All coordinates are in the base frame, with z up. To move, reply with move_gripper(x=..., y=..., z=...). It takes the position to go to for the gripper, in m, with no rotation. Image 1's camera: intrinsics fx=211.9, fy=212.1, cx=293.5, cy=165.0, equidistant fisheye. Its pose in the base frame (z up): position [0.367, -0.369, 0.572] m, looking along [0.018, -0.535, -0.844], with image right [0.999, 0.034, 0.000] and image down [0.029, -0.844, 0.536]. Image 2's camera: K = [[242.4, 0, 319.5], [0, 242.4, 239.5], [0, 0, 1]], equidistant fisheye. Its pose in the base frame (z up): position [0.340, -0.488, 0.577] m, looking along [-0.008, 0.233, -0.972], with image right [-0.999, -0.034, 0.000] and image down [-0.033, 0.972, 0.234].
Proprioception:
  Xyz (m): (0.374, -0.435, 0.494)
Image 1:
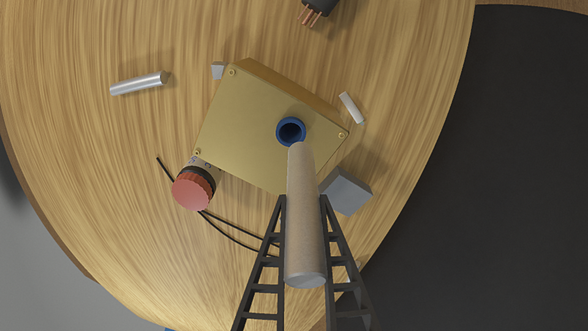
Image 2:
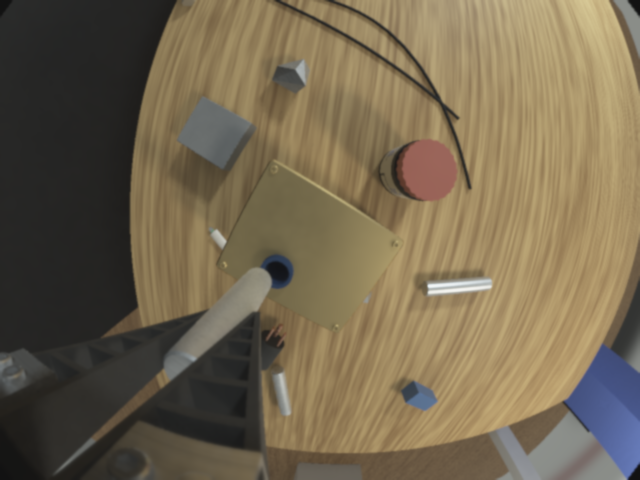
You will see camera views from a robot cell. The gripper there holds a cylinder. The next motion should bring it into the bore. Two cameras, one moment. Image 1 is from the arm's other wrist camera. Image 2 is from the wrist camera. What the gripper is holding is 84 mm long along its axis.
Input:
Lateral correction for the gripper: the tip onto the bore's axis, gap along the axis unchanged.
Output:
move_gripper(x=0.367, y=-0.432, z=0.494)
